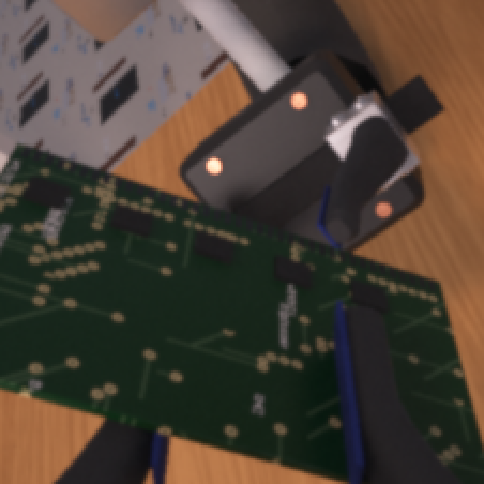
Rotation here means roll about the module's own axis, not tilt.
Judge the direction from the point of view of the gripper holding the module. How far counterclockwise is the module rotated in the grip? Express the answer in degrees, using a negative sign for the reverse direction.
-21

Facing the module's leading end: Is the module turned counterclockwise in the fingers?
yes
